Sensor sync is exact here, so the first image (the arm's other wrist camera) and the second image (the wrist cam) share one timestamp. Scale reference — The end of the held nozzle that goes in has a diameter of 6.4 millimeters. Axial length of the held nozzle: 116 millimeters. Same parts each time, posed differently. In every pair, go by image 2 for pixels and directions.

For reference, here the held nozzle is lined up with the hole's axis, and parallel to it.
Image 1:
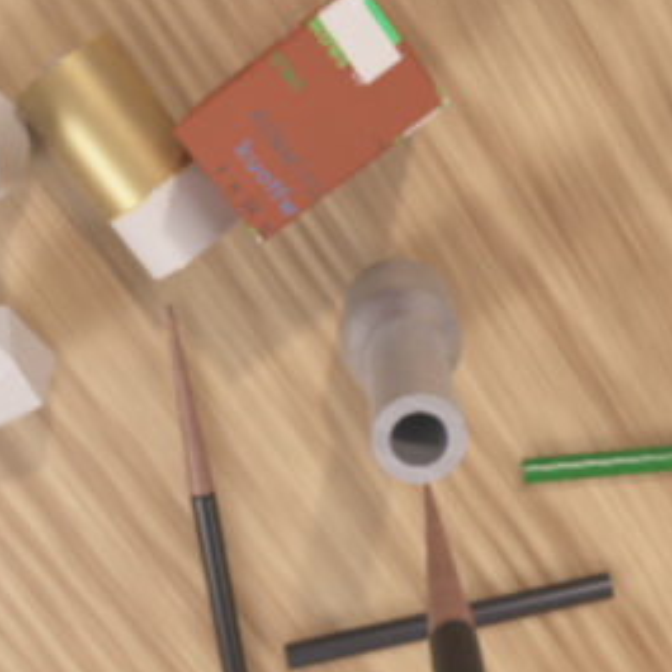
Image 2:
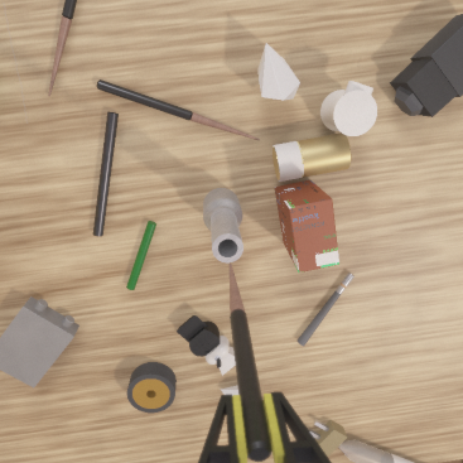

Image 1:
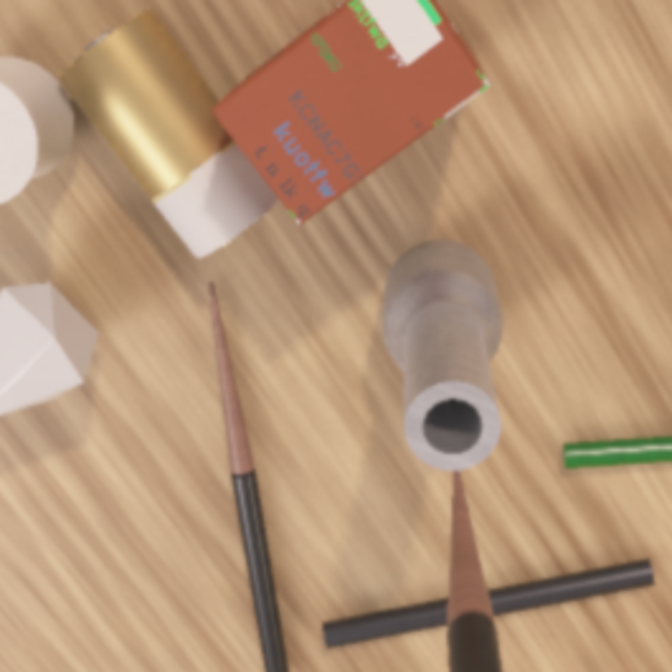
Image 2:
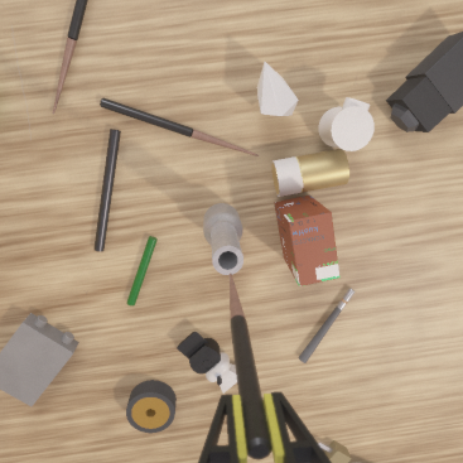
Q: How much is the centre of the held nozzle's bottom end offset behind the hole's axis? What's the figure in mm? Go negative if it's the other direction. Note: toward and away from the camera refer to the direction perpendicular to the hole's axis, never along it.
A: -0.1

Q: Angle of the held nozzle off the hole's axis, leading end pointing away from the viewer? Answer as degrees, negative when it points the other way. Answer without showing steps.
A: 0

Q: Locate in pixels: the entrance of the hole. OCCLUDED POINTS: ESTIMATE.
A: (228, 260)
